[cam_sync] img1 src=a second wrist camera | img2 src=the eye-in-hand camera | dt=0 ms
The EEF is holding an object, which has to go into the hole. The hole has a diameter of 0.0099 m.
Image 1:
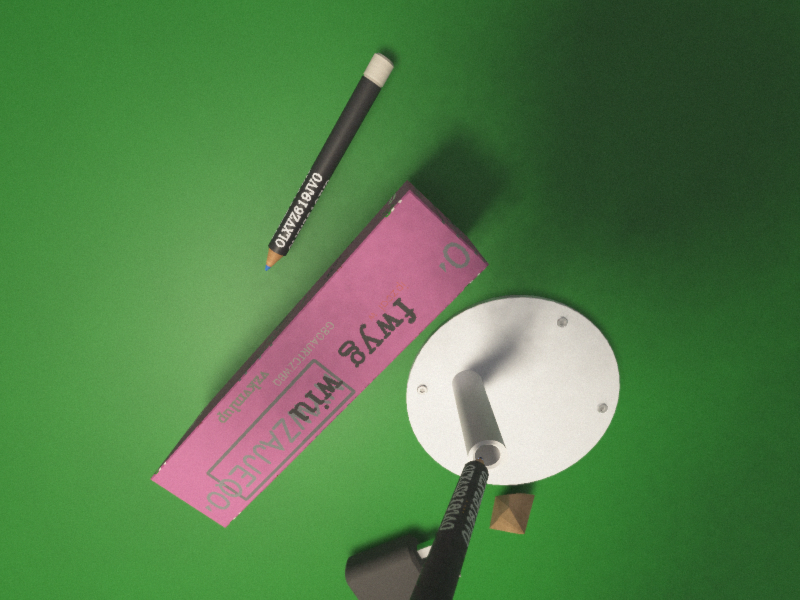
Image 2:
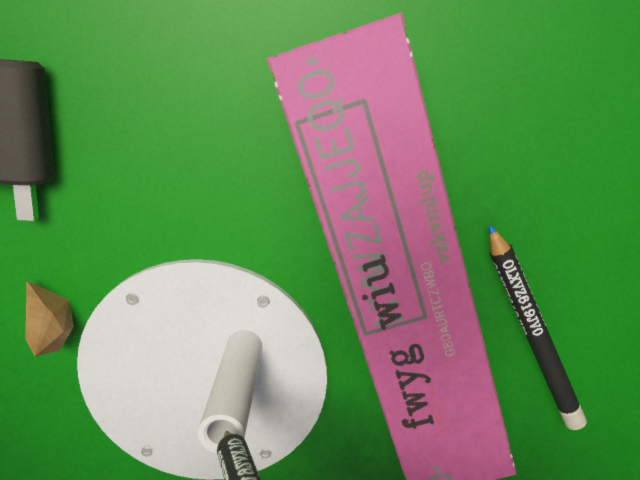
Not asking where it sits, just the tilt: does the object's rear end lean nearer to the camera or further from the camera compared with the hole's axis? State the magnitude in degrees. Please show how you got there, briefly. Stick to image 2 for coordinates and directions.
Leading end at (226, 432)
20 mm back along its center line: (236, 462)
If it were straight, that would be at (215, 478)
The difference has a component of 15.8 px nearer to the camera
At about 2.85 px/mm, that's 15.8 / 2.85 = 5.5 mm
Its rear end leans asin(5.5 / 20) = 16° that way, so its leading end points further from the camera
=> nearer, 16 deg
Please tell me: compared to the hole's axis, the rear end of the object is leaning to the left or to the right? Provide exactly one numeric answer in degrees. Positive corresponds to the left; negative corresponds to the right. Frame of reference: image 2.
-14
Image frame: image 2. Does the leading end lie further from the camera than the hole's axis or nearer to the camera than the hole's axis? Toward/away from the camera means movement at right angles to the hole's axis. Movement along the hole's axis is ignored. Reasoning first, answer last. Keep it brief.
Image 2: leading end at (226, 432), hole at (221, 434)
Image 1: leading end at (481, 458), hole at (488, 456)
Let g be the gap along the axis, d the offset away from image 2's camera, and s the offset to the right in image 2
s ≈ 1.5 mm
In image 2 it looks -1.1 mm out along the axis: 0.63 g + 0.77 d = -1.1
In image 1 it looks -2.7 mm across the axis (right is positive): 1.0 d + 0.04 s = -2.7
Solving: g = 1.6 mm, d = -2.8 mm
=> nearer
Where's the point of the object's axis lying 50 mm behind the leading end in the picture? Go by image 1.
(451, 541)
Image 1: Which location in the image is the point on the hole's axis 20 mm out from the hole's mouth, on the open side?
(498, 494)
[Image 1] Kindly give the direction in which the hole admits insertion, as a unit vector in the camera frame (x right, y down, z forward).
[0.00, -0.31, 0.95]
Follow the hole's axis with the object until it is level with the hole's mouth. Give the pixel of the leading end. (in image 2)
(227, 428)
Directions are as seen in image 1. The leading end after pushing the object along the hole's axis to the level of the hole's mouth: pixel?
(480, 455)
